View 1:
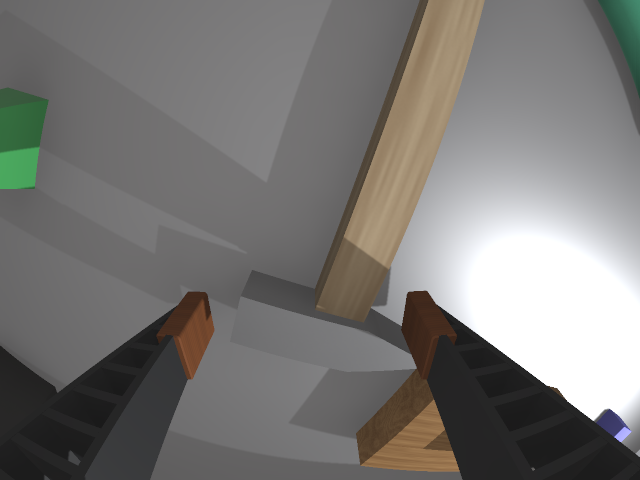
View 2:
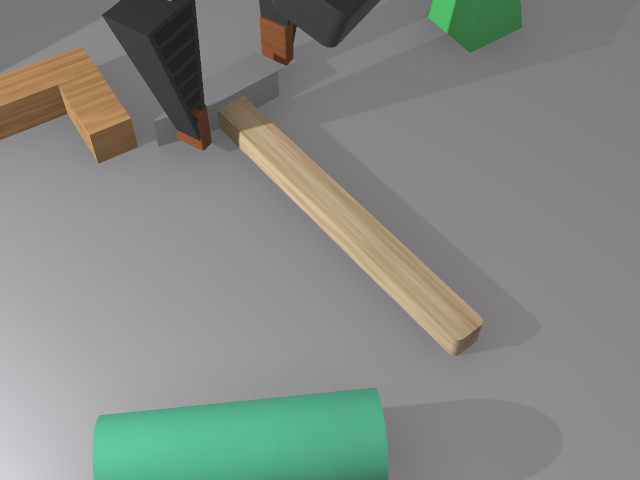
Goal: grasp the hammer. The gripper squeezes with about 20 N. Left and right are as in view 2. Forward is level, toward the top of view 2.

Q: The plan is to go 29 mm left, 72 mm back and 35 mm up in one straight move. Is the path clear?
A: No
